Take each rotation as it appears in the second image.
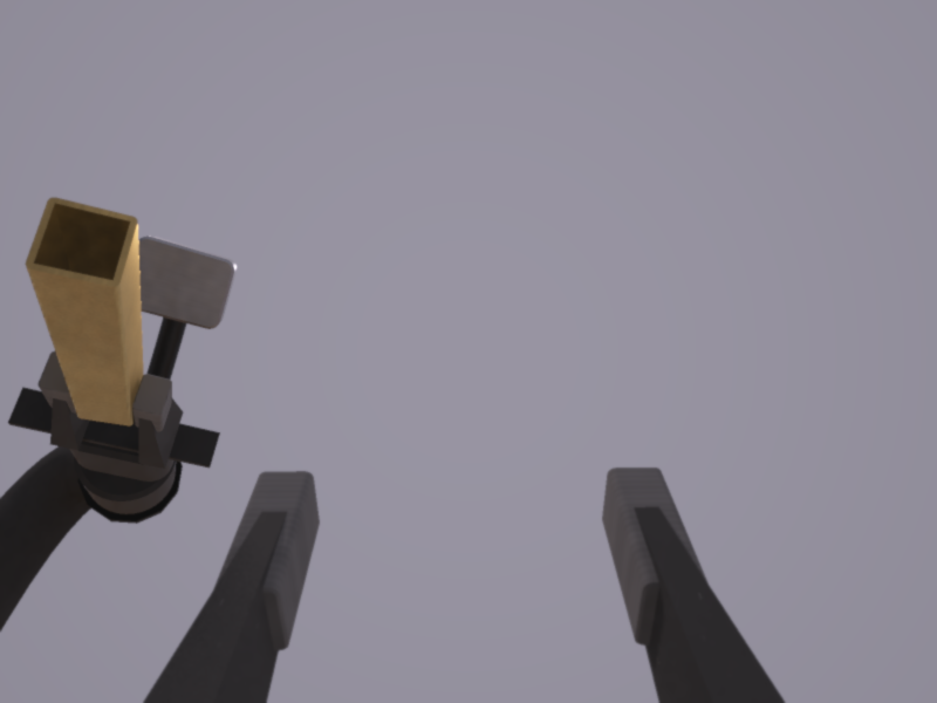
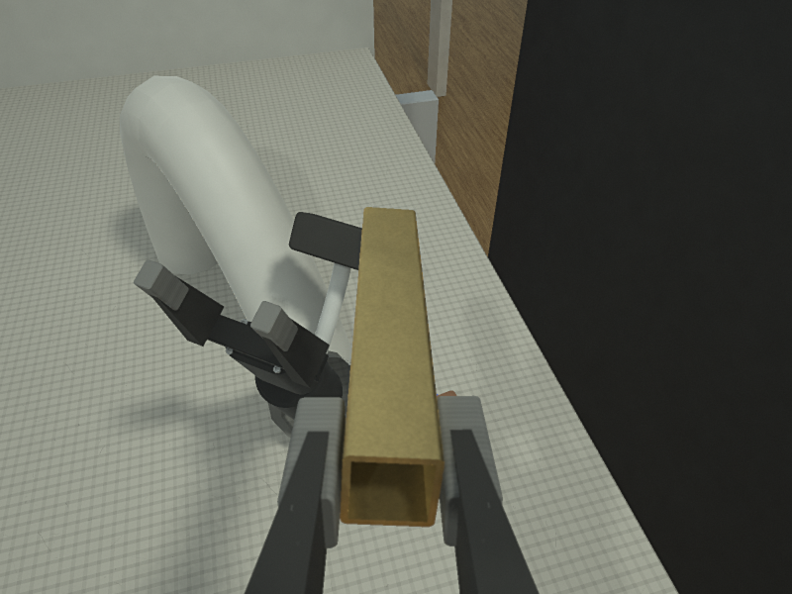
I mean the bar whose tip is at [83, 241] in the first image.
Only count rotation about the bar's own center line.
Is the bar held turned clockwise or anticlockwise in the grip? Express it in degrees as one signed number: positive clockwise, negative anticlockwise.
5

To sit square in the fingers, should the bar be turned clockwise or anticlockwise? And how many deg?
5° anticlockwise
